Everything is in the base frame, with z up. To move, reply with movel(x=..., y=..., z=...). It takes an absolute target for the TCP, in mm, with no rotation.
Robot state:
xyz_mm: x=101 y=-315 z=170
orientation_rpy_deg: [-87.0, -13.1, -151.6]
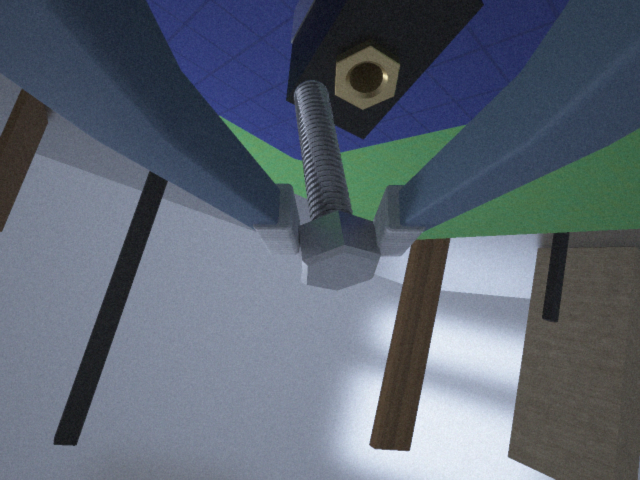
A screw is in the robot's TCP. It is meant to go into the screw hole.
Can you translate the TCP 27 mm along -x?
movel(x=74, y=-315, z=170)
